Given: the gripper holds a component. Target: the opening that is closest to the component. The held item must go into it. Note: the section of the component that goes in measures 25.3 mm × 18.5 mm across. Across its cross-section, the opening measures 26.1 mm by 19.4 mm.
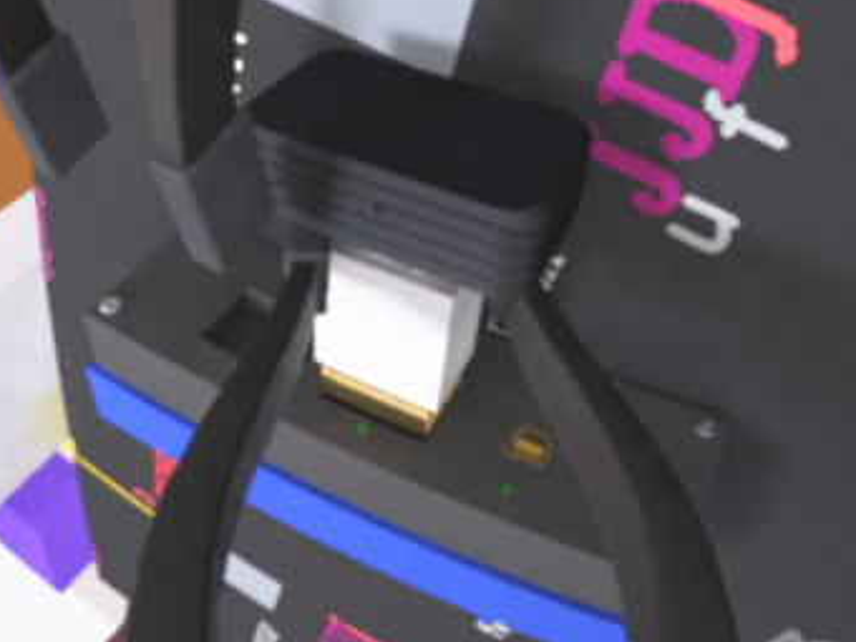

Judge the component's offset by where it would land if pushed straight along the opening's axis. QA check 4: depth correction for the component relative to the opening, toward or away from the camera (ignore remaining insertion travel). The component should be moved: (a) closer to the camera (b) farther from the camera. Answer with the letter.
b

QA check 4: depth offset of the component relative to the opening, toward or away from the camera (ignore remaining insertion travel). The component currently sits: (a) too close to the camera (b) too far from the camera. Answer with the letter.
a

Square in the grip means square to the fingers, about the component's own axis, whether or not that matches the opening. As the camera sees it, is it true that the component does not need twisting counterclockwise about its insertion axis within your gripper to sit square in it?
No

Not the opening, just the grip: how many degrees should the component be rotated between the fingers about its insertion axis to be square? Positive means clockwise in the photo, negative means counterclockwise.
-29.2°
